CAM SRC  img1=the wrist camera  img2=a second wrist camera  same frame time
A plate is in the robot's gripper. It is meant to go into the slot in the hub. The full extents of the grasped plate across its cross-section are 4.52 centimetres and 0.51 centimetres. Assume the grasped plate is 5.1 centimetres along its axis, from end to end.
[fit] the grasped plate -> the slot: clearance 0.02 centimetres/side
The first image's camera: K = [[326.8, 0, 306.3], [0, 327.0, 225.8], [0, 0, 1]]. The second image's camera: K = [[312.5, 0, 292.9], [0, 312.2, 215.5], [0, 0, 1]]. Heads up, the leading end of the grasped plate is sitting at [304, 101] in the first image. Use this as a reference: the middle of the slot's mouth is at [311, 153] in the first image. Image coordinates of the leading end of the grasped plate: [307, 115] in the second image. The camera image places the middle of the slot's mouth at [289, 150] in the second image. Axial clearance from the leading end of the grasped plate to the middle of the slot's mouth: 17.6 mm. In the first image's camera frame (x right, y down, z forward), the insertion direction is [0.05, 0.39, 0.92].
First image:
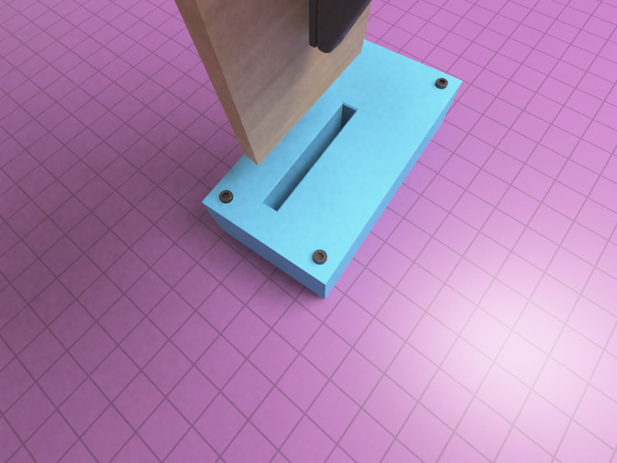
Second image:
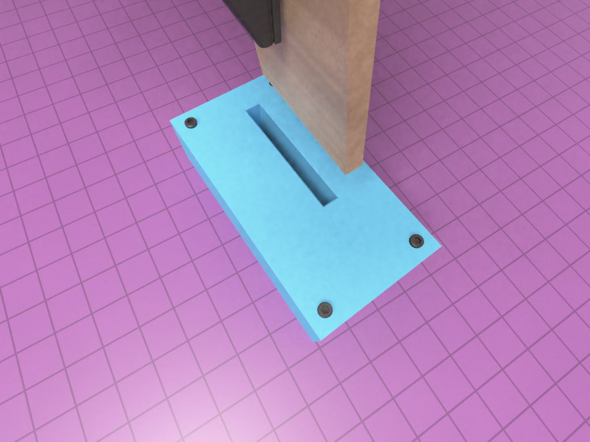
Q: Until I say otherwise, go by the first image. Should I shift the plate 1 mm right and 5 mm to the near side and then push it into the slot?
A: No. Tilt the plate's top 10° to the far side, pivoting on its leading end. Turn it 5° counterclockwise, as seen from its top. Then make that move, and slide it straight in.

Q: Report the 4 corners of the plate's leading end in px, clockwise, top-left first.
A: [347, 43], [361, 52], [258, 165], [244, 154]

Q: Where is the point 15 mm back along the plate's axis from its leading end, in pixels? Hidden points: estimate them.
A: [303, 63]

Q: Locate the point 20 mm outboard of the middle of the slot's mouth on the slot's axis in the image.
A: [309, 108]

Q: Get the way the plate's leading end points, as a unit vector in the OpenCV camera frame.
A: [0.01, 0.22, 0.97]

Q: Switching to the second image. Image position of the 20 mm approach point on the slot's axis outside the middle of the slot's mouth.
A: [290, 108]

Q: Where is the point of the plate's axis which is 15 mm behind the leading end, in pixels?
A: [301, 71]

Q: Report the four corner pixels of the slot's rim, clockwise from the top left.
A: [245, 109], [259, 102], [337, 196], [323, 205]

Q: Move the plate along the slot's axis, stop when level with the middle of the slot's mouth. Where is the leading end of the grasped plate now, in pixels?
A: [303, 151]

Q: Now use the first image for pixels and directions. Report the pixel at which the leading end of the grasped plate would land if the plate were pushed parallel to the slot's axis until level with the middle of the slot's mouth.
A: [307, 141]

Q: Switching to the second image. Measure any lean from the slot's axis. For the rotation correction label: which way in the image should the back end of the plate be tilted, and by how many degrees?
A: Right, 10°

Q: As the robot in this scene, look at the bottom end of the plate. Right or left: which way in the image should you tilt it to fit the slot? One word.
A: left
